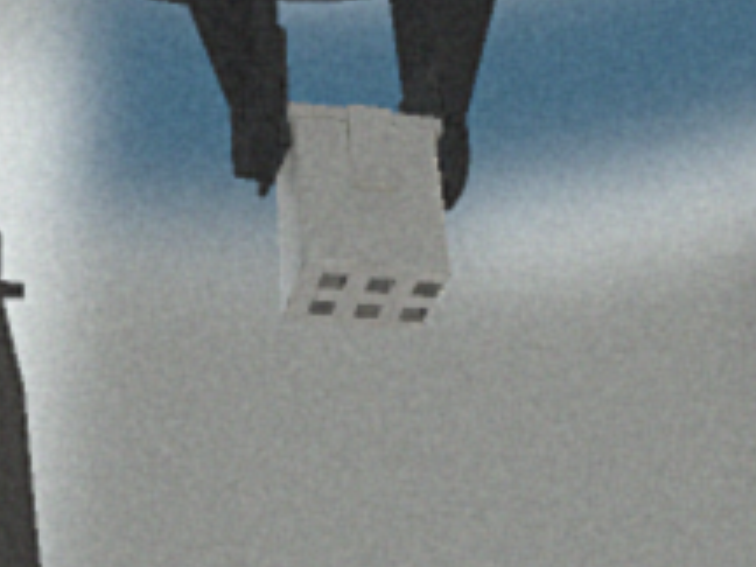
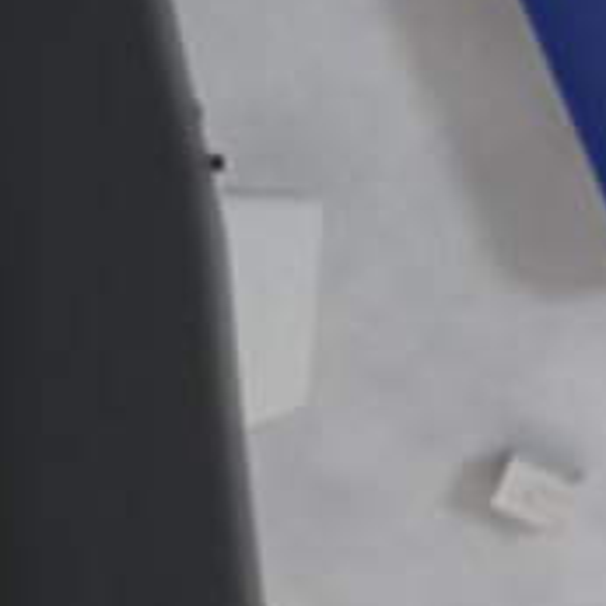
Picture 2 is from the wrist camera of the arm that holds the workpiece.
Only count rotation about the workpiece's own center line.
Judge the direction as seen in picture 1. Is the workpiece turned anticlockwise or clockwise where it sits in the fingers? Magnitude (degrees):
5° anticlockwise
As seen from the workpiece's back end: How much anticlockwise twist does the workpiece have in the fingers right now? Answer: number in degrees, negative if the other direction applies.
-5
